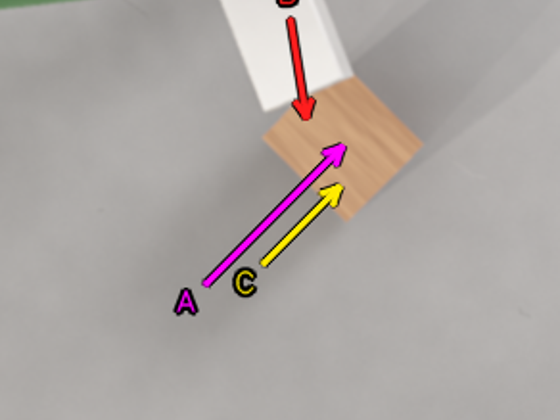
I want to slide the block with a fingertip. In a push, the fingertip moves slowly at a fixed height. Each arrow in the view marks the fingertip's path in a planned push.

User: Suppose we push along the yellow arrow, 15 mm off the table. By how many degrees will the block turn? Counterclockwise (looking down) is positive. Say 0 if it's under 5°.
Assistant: 7
